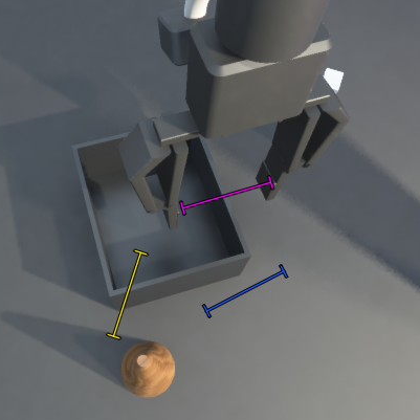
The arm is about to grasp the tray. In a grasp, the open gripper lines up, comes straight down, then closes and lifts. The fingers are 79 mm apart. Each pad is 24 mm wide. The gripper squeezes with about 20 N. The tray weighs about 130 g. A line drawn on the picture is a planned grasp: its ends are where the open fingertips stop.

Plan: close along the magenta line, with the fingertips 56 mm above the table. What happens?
The fingers miss it, and close on air.
